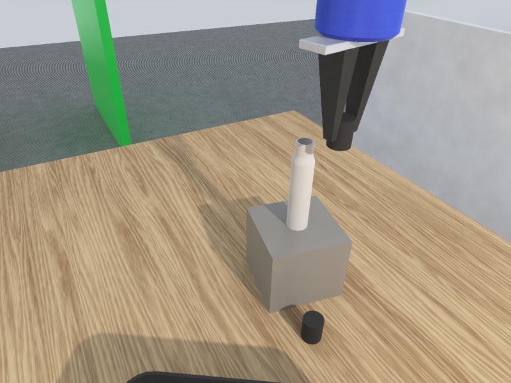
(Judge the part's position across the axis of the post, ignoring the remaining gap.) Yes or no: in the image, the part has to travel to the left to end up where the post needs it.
Yes
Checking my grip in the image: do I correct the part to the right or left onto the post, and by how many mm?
Left, 29.9 mm
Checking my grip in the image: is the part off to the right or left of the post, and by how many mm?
Right, 29.9 mm
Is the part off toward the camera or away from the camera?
toward the camera
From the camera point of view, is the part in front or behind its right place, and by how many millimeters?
In front, 22.9 mm
